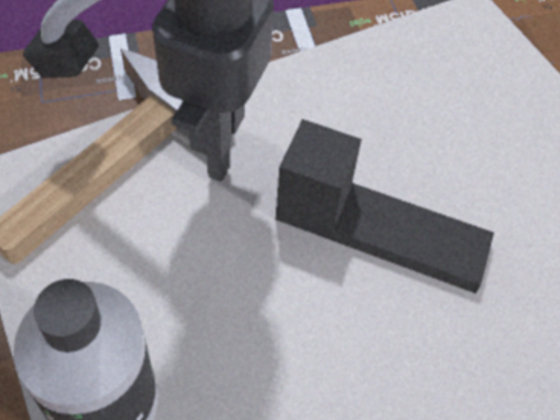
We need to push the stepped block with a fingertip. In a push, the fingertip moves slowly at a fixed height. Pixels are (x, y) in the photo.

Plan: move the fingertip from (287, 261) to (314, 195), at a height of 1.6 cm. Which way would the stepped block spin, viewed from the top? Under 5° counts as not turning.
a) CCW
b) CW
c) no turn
b
